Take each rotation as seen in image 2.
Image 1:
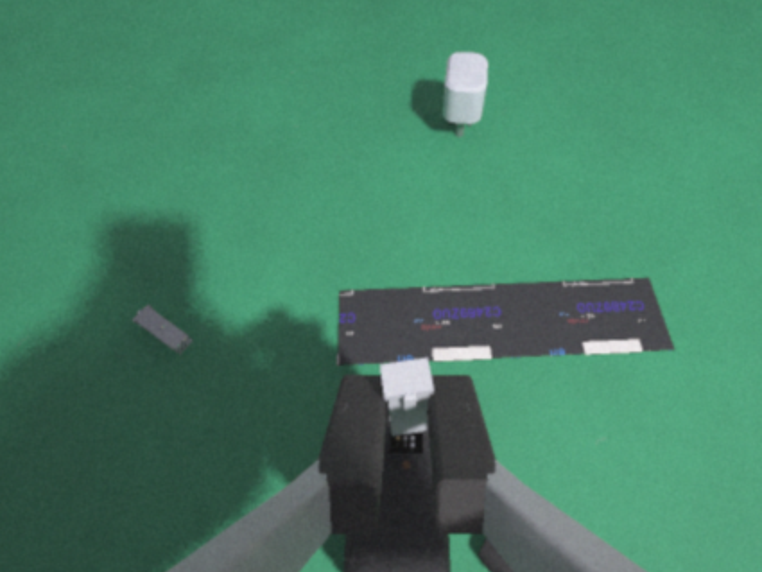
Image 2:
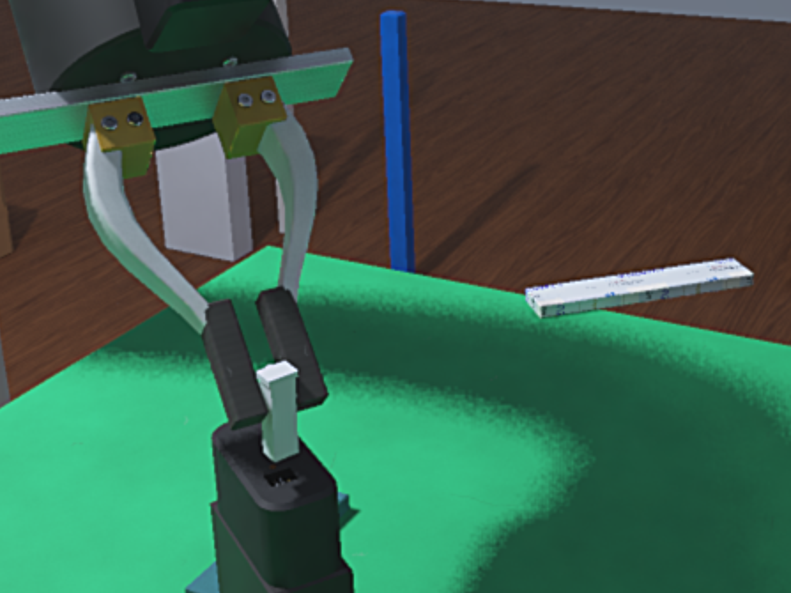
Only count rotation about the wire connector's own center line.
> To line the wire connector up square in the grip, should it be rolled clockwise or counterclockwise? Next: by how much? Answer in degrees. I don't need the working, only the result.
clockwise, 9 degrees
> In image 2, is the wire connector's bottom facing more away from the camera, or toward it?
away
